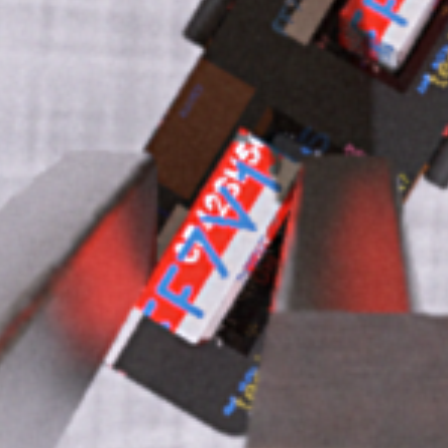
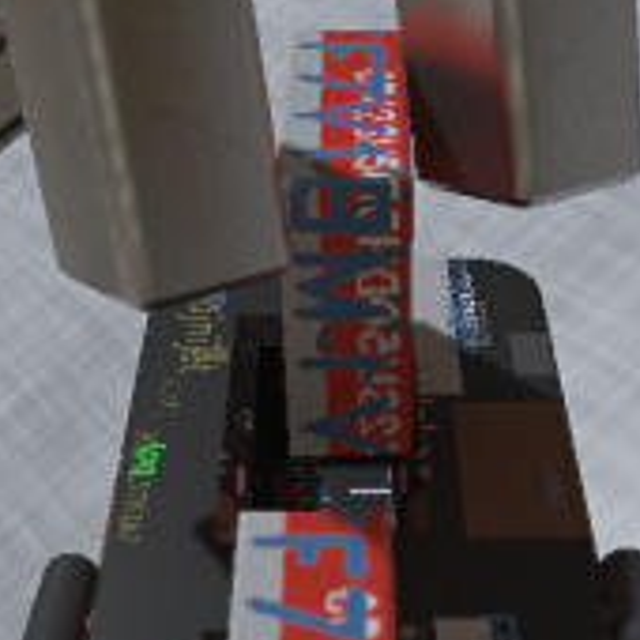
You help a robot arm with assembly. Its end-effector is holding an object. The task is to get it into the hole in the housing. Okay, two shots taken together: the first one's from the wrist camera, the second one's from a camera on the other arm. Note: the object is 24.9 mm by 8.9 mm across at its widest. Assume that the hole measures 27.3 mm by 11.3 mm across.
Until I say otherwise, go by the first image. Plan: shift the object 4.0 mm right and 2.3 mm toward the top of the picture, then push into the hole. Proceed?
Yes. It's already straight, so go ahead.

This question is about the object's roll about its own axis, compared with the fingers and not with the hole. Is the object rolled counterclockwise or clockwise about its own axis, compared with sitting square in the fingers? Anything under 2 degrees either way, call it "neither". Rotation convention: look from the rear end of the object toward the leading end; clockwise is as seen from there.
clockwise

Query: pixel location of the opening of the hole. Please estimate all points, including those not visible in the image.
(258, 230)

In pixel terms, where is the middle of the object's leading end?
(227, 246)

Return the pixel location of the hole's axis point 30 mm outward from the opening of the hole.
(242, 219)

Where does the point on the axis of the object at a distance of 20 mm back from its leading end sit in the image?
(219, 236)

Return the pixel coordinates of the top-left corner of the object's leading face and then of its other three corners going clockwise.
(248, 156), (299, 186), (206, 338), (155, 307)

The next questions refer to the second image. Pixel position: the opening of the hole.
(322, 411)

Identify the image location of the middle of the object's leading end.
(350, 365)

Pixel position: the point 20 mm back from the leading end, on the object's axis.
(345, 131)

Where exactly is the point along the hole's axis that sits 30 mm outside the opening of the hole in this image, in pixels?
(314, 33)

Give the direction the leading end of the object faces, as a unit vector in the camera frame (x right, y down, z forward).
[0.00, 0.77, 0.64]

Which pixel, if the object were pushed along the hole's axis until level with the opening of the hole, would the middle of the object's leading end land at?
(350, 384)

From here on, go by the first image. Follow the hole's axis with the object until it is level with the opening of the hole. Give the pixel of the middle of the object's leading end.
(228, 247)
